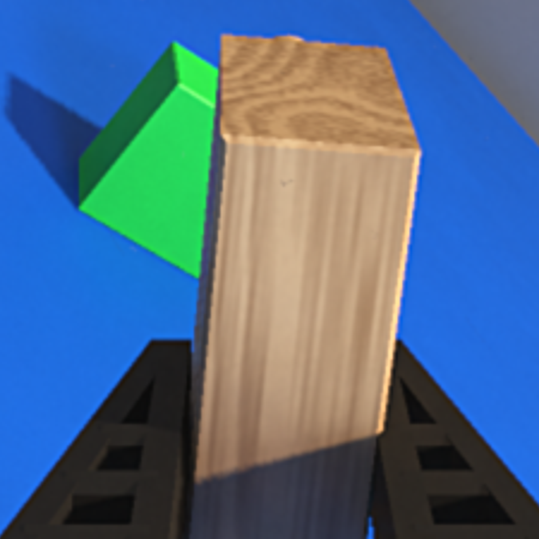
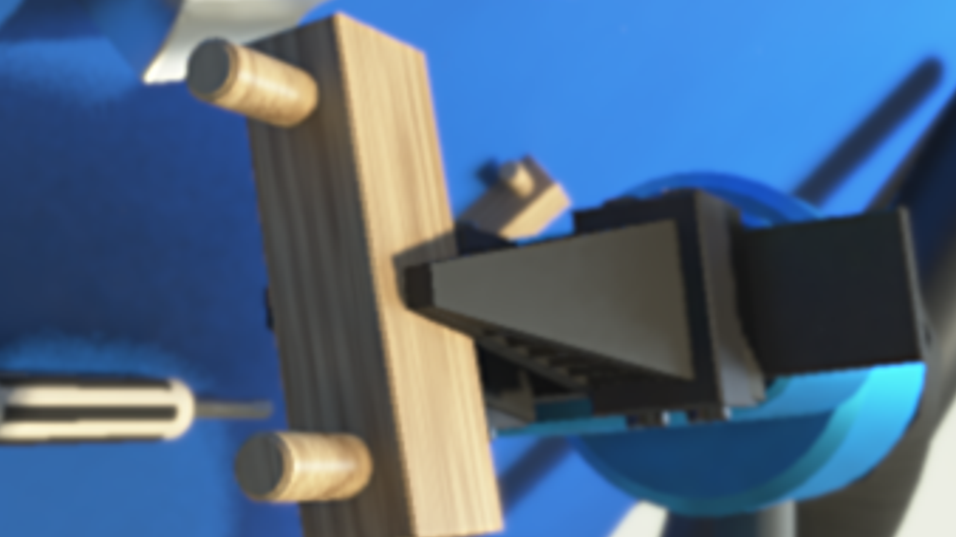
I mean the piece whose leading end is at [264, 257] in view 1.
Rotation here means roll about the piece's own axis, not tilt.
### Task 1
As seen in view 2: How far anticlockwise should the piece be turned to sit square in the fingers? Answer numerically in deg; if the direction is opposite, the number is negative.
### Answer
-5
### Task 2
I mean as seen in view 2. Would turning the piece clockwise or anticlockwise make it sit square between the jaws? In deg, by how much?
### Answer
Clockwise, 5°
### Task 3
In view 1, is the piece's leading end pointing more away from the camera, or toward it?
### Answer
Away
